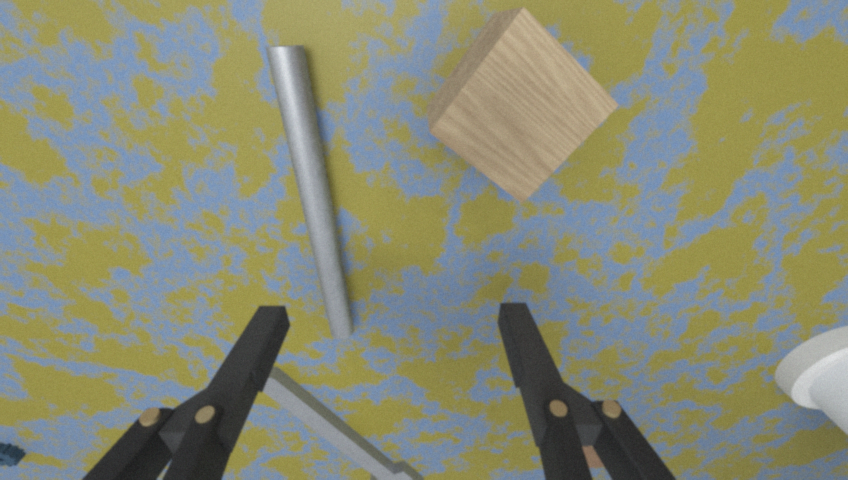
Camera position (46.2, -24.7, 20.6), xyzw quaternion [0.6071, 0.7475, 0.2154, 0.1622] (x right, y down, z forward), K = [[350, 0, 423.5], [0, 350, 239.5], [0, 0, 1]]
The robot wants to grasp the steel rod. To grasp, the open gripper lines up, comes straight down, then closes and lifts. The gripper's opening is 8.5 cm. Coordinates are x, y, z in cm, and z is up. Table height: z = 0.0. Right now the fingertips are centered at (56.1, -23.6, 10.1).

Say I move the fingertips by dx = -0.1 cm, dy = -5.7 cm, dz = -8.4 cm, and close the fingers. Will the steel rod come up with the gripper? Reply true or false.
false

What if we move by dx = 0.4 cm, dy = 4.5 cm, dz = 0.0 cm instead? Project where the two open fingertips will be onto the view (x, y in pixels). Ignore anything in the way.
(396, 337) and (595, 334)

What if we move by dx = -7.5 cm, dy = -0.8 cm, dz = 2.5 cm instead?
(222, 151) and (588, 150)
